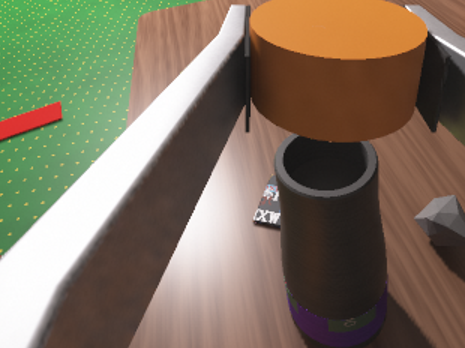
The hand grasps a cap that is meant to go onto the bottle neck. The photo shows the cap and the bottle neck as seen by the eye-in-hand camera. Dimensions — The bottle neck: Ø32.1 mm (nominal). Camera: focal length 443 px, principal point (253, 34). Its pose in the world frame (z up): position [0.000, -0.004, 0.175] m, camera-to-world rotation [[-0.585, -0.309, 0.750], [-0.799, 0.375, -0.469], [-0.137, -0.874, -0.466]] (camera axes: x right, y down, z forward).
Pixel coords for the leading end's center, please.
(330, 92)
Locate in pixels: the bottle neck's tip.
(324, 157)
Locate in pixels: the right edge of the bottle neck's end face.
(375, 155)
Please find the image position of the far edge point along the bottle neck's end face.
(322, 124)
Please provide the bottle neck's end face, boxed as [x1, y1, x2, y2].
[275, 124, 376, 196]
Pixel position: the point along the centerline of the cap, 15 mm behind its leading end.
(334, 35)
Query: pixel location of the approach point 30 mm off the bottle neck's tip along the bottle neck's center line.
(318, 77)
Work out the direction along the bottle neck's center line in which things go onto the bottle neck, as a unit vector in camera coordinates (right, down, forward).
[0.14, 0.87, 0.47]
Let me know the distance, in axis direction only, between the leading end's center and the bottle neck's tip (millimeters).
36 mm
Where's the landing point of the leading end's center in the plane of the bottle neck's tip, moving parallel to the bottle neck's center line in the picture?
(337, 198)
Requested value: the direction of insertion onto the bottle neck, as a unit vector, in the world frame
[0.00, 0.00, -1.00]
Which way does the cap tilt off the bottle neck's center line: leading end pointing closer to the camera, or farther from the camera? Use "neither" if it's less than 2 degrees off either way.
Closer
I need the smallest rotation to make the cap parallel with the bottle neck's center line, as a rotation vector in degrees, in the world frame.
[-9, 1, 0]
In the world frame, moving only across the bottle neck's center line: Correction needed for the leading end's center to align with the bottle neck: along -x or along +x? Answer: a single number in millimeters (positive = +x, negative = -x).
14
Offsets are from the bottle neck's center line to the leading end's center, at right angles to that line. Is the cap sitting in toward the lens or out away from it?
in
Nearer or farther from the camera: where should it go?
farther
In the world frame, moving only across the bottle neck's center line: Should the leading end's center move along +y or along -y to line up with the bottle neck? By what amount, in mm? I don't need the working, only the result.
-y, 9 mm
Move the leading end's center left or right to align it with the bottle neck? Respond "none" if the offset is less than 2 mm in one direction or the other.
Left
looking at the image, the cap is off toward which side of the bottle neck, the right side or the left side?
the right side
